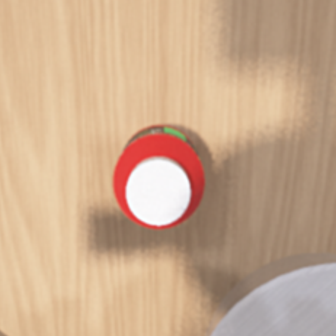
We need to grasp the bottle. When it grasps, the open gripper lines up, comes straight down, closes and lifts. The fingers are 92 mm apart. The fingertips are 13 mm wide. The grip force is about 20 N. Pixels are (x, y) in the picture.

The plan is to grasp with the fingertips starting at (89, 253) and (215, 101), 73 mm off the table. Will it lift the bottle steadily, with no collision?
Yes
